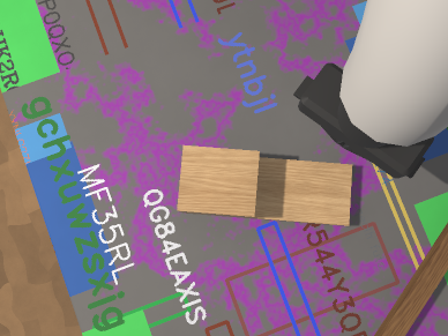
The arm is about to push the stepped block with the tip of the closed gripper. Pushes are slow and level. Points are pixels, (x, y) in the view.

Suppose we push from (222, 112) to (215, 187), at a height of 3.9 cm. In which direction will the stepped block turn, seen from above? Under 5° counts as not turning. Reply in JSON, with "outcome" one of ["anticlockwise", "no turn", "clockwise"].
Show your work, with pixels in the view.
In the view, it goes mostly down.
The center of mass is at (245, 186).
The push's line passes left of the center of mass.
Pushing down, left of the center of mass, turns it counterclockwise.
Answer: {"outcome": "anticlockwise"}
